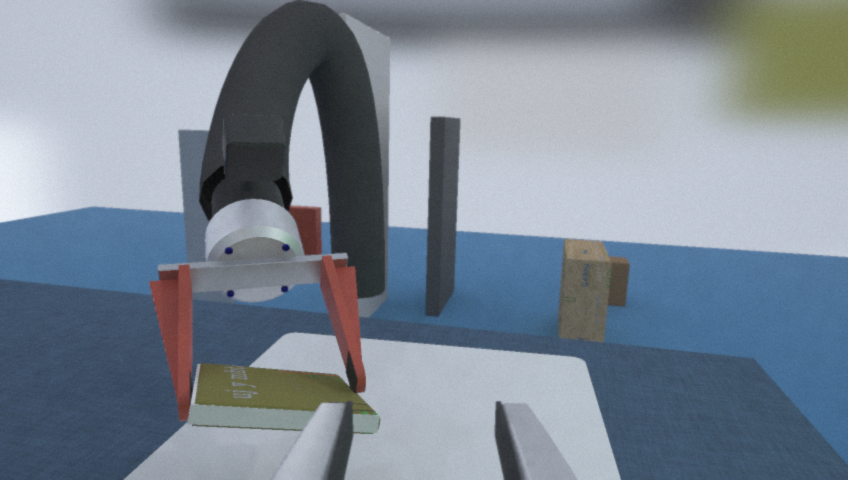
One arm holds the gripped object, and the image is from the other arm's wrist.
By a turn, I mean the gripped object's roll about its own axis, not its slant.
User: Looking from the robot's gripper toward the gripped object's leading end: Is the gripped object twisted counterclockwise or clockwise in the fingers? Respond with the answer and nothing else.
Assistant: counterclockwise
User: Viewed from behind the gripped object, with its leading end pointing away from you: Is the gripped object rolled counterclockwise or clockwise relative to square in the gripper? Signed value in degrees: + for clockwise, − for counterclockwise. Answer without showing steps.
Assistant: -13
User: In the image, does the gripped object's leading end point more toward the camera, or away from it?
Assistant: toward
